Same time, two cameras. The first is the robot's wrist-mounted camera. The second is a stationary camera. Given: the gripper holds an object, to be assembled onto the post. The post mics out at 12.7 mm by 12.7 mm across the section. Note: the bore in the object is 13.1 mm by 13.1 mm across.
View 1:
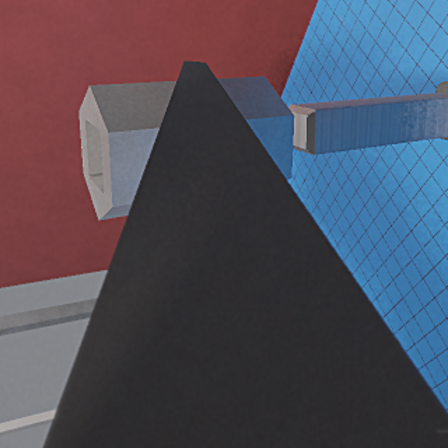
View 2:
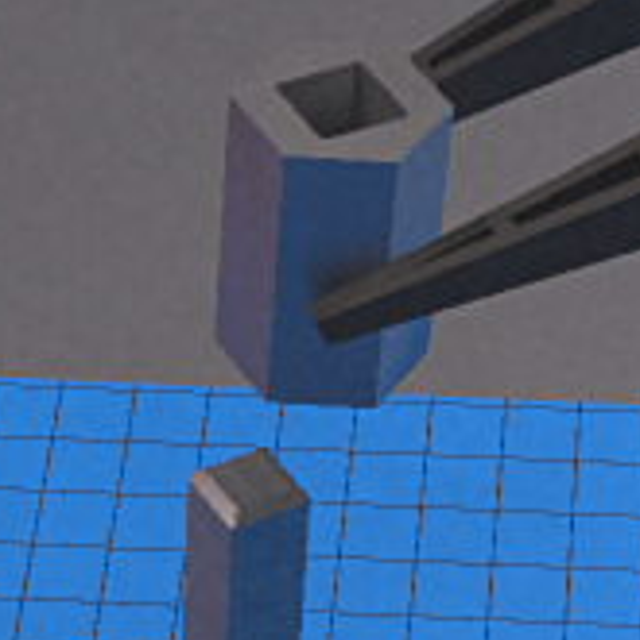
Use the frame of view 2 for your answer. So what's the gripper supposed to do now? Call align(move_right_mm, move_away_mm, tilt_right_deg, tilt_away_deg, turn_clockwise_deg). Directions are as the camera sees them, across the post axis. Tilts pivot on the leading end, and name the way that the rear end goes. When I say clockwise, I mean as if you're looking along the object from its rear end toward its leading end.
align(-8.7, -7.9, -1, -1, -2)
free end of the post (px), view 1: (296, 129)
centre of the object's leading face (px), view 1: (264, 136)
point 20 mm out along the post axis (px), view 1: (233, 136)
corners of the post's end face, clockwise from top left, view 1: (286, 108), (308, 113), (307, 151), (285, 144)
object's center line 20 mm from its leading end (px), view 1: (188, 144)
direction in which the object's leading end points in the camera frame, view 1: [0.89, -0.12, 0.44]
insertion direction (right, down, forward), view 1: [0.90, -0.12, 0.43]
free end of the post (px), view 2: (249, 478)
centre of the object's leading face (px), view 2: (321, 347)
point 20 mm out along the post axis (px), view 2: (255, 367)
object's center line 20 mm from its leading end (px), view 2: (331, 231)
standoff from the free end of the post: 17.5 mm
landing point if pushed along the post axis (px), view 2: (315, 444)
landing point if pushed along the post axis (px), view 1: (322, 129)
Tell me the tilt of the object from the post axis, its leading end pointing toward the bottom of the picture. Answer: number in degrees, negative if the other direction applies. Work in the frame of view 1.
0
